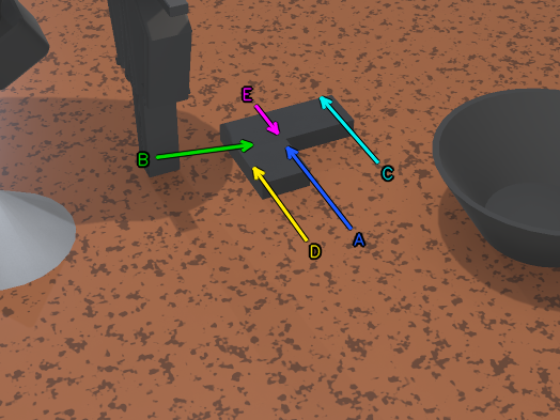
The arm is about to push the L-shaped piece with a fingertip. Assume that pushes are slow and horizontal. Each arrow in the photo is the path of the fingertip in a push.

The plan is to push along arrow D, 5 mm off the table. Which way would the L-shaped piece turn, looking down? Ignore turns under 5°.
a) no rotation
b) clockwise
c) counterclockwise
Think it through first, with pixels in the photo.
The push goes from [306, 239] to [254, 168].
In the photo, it goes mostly up.
The center of mass is at [283, 141].
The push's line passes left of the center of mass.
Pushing up, left of the center of mass, turns it clockwise.
Answer: b
